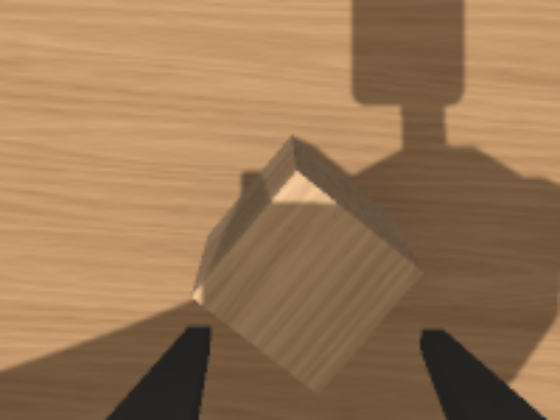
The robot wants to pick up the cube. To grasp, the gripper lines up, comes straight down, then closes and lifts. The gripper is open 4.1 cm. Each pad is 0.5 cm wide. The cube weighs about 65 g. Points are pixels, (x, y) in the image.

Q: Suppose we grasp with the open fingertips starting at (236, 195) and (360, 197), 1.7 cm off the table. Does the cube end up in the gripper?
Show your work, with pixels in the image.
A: Way in: a finger hits the cube at (373, 236).
Answer: No.
